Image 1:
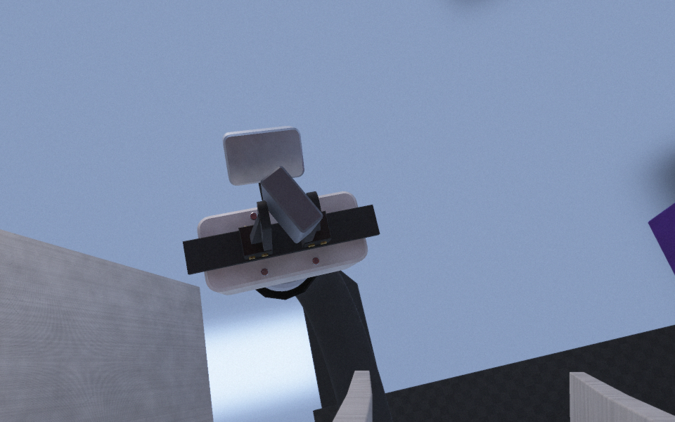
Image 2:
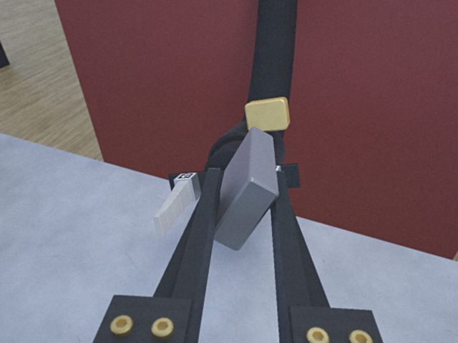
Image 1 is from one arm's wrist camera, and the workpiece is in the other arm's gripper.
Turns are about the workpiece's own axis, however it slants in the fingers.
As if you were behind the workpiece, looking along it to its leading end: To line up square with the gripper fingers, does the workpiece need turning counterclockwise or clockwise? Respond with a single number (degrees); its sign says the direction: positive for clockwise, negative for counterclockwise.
-28
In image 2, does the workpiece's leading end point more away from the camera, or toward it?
Away
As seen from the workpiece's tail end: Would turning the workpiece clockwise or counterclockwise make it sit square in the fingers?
Counterclockwise
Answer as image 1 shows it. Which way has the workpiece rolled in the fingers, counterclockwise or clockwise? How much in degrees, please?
Counterclockwise, 28°
